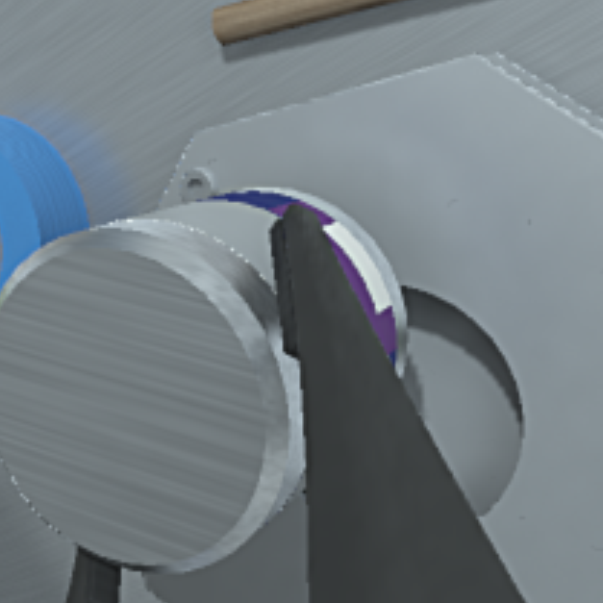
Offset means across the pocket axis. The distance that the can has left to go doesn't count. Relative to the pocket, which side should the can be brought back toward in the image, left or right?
Right
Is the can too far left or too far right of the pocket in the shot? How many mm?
Left, 15 mm
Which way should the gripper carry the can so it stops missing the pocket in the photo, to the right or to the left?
It should carry it to the right.
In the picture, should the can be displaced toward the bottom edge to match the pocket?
Yes
